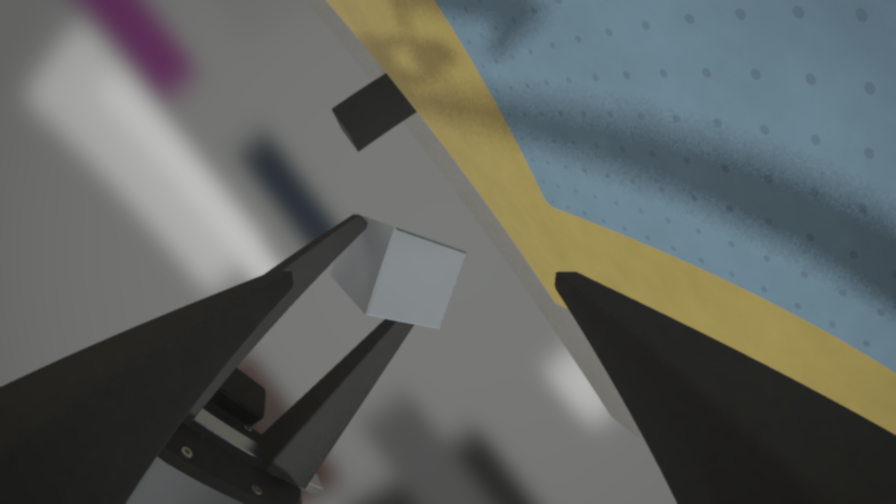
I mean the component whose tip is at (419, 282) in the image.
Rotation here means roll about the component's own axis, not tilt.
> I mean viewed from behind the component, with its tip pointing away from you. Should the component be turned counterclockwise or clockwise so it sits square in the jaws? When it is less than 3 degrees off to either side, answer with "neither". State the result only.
counterclockwise

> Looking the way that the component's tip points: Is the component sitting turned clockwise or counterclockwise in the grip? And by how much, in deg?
30 degrees clockwise
